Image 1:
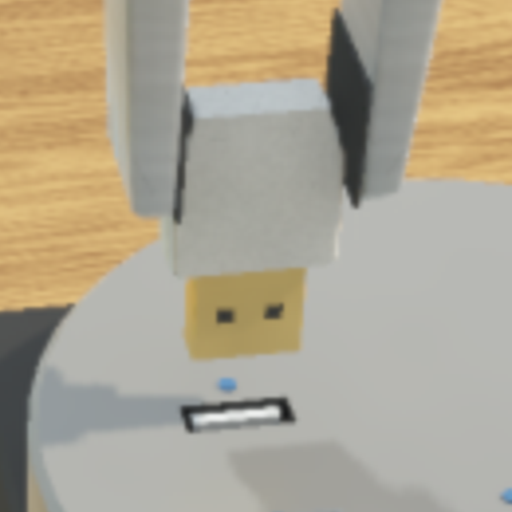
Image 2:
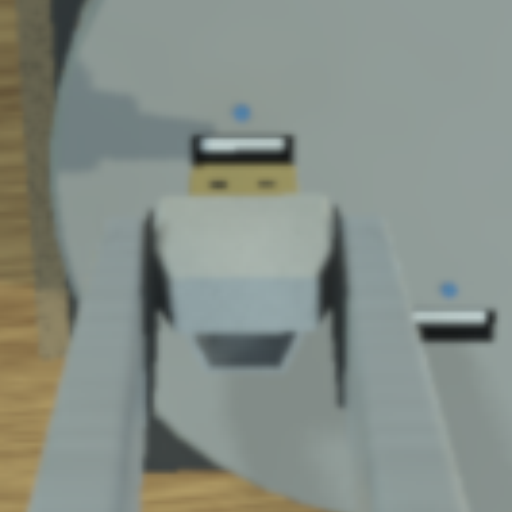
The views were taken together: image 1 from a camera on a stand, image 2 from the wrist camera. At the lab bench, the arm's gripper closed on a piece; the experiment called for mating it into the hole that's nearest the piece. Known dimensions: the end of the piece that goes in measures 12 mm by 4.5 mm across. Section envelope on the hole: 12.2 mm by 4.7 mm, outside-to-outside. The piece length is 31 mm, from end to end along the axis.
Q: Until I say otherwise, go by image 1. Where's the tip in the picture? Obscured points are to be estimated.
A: [242, 345]
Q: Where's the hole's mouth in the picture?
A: [237, 414]
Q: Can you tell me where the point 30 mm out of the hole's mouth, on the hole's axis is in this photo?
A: [251, 182]
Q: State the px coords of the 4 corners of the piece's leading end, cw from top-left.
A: [182, 338], [291, 327], [301, 352], [191, 363]
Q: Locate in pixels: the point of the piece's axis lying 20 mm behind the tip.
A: [251, 188]
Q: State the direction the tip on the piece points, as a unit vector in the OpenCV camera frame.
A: [-0.03, 0.88, 0.48]
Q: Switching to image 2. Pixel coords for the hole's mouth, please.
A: [242, 153]
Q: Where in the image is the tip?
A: [243, 183]
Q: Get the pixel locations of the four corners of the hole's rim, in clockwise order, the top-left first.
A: [190, 135], [294, 134], [294, 171], [191, 172]
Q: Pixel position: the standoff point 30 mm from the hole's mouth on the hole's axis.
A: [243, 260]
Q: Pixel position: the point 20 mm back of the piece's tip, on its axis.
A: [244, 257]
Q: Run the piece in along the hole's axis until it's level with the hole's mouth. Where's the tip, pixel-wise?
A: [242, 153]
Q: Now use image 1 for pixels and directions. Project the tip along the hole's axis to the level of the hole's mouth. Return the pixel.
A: [237, 414]
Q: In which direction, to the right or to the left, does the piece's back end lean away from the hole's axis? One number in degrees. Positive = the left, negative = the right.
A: 0
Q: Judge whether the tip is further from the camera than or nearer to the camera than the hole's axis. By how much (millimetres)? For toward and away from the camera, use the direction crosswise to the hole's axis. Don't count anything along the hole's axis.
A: 0 mm
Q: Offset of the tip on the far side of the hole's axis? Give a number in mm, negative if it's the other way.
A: 0
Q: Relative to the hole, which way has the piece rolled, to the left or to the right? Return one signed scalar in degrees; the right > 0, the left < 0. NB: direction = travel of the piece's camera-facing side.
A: 0
